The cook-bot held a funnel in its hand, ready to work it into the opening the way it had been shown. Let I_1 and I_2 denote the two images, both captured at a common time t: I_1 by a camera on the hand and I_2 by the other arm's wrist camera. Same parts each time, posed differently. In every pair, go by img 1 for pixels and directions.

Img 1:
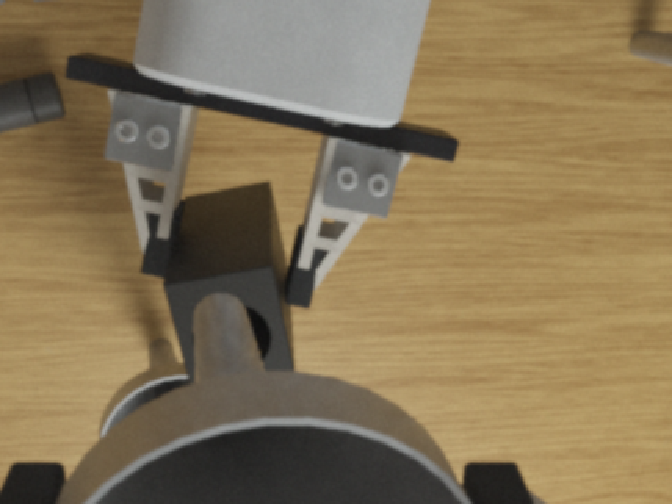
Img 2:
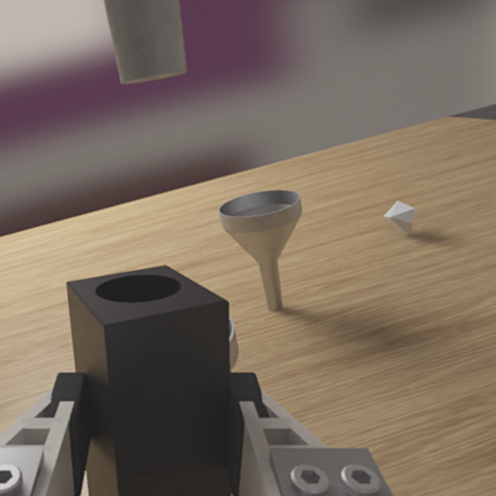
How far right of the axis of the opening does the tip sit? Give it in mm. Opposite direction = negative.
-3.0

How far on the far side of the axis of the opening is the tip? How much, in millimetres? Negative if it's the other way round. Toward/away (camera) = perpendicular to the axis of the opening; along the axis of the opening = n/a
-27.0
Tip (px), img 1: (220, 317)
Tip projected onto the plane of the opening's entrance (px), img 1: (228, 237)
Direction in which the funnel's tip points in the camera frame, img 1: [-0.12, -0.39, 0.91]
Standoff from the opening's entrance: 42.9 mm

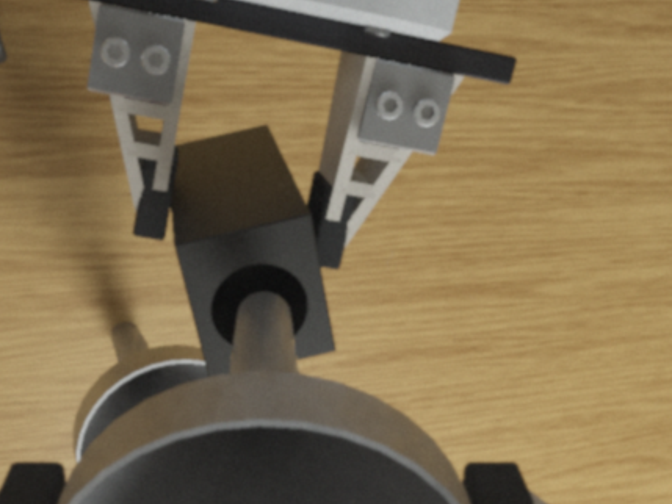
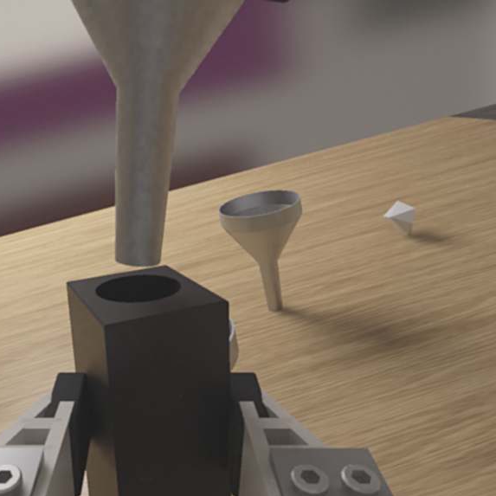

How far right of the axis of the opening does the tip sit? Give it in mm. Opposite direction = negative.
+0.4

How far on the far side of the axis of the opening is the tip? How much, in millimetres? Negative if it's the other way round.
-1.8
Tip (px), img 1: (263, 315)
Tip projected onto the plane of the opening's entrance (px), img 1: (259, 300)
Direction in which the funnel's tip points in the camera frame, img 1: [0.00, -0.40, 0.92]
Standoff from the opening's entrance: 6.9 mm

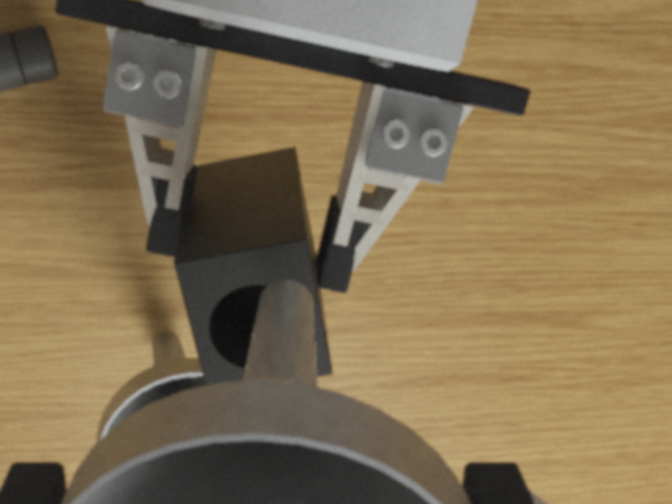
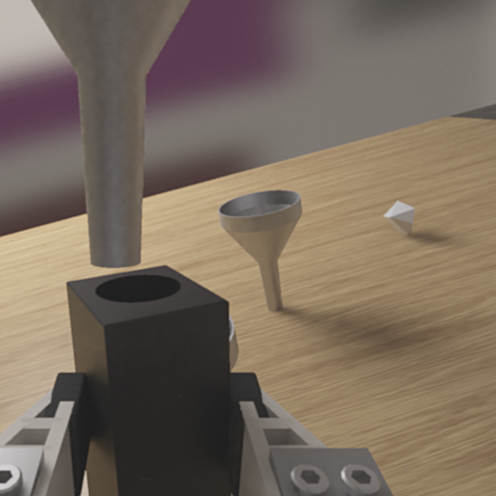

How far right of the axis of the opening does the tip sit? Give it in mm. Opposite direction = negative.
+6.0

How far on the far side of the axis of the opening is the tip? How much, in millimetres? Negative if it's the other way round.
-10.0
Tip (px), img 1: (286, 303)
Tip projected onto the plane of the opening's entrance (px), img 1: (285, 283)
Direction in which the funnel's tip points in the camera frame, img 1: [0.06, -0.44, 0.90]
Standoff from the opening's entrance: 9.3 mm

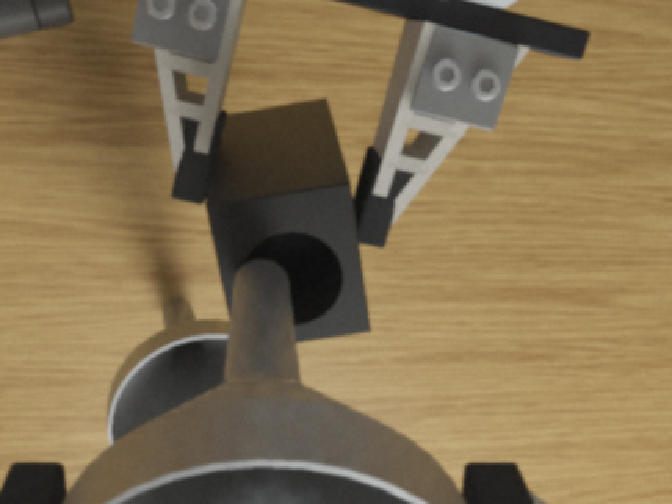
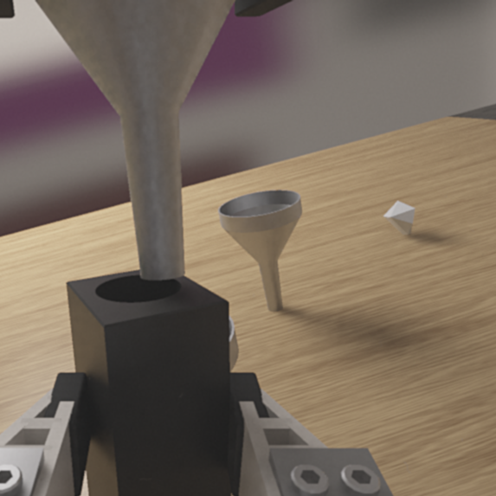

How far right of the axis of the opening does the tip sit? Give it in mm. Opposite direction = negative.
-5.8

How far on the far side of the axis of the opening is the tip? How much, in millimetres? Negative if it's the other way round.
-0.7
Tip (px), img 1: (261, 282)
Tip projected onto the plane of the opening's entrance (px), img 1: (261, 277)
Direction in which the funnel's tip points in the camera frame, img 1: [-0.01, -0.51, 0.86]
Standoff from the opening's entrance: 2.4 mm

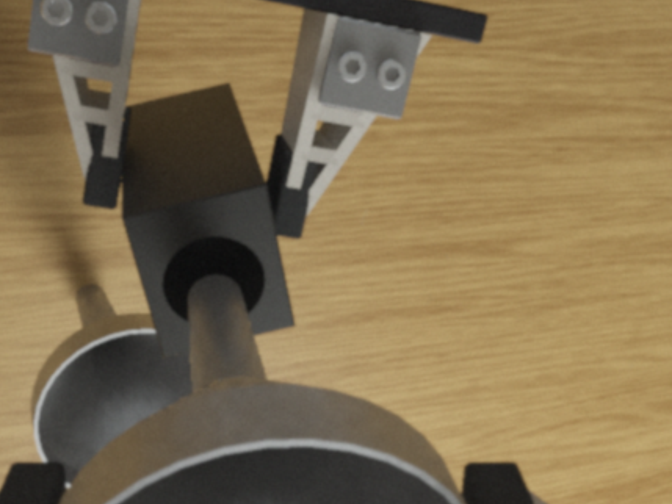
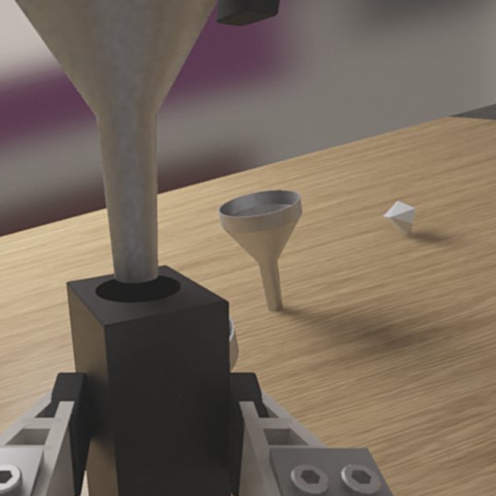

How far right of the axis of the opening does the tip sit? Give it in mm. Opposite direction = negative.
-0.4

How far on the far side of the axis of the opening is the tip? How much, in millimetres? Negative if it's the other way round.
+2.2
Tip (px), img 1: (214, 298)
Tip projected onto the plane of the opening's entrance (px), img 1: (214, 293)
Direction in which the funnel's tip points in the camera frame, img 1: [-0.13, -0.46, 0.88]
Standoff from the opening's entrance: 2.1 mm

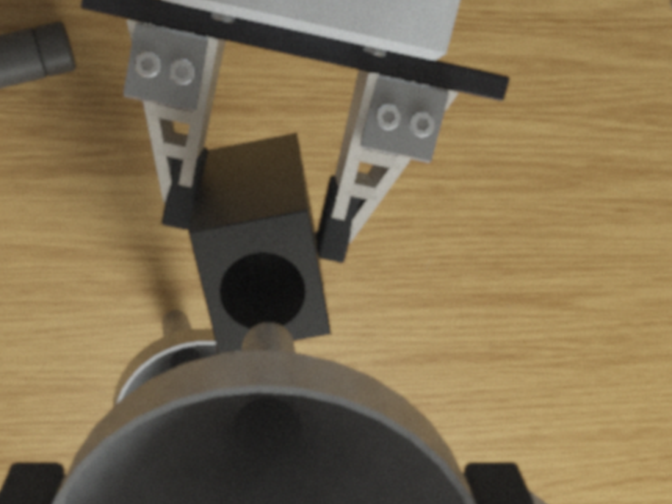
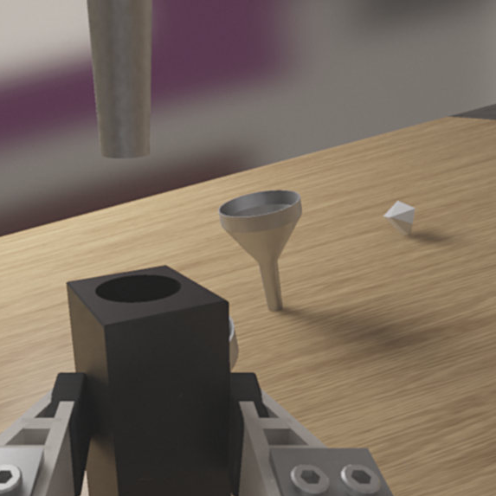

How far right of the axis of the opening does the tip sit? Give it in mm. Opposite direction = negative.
+1.2

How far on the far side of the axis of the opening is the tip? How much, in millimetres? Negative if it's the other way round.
-1.9
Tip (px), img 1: (268, 347)
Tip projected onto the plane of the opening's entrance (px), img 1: (267, 284)
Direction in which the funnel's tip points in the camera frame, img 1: [0.01, -0.29, 0.96]
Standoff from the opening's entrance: 30.3 mm
